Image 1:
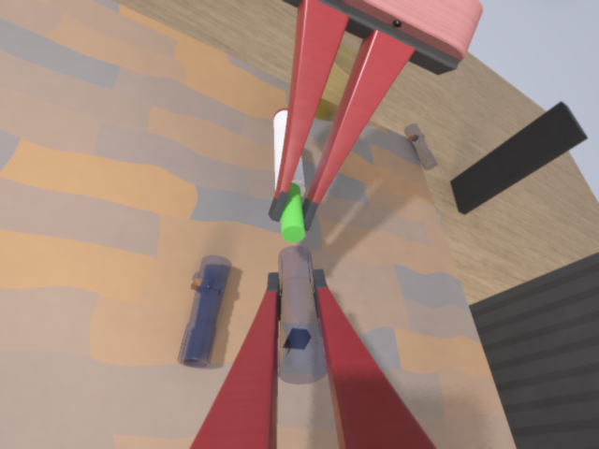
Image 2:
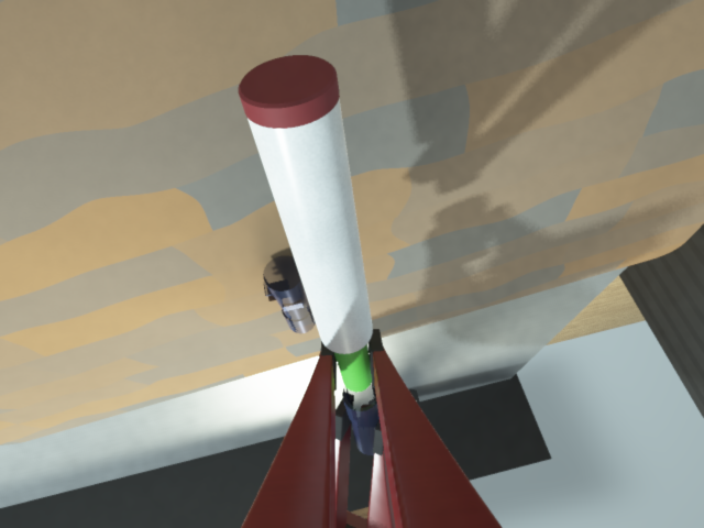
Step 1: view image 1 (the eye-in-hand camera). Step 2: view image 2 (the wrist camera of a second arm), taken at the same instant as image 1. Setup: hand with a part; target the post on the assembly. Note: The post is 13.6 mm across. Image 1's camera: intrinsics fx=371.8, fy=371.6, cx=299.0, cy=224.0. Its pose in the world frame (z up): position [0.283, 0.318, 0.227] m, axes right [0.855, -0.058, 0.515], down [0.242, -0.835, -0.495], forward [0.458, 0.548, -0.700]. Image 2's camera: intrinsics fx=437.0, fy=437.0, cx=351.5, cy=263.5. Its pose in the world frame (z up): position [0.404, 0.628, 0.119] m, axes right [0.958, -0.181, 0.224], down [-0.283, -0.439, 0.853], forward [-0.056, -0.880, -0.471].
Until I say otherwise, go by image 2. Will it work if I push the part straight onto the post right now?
Yes. It's lined up and straight, so push it straight on.
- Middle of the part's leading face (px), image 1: (294, 256)
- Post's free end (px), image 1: (293, 234)
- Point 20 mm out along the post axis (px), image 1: (295, 260)
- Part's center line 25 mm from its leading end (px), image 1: (297, 293)
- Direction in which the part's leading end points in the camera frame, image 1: [-0.06, -0.69, 0.72]
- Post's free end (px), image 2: (357, 377)
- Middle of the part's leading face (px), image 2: (361, 392)
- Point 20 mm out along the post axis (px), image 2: (361, 395)
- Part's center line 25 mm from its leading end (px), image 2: (365, 412)
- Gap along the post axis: 17.4 mm
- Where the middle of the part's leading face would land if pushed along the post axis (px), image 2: (357, 377)
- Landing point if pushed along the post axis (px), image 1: (293, 234)
